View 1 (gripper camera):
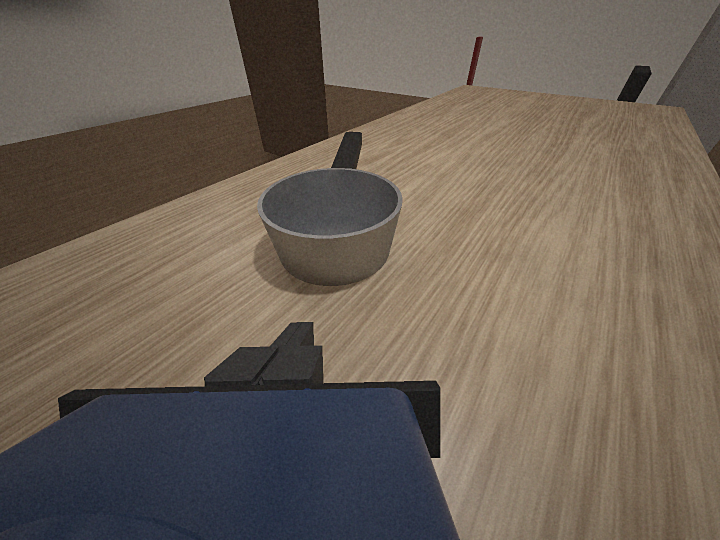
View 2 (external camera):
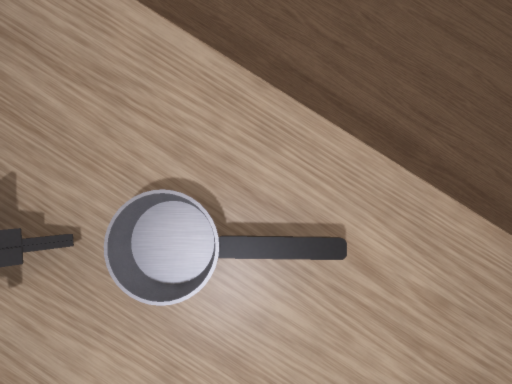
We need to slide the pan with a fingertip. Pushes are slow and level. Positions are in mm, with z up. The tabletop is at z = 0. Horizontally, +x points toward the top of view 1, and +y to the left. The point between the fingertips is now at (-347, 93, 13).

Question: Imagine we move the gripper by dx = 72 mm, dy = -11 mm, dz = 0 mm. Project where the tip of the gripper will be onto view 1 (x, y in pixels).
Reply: (330, 262)

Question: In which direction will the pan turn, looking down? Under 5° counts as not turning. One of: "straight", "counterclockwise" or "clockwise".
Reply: straight
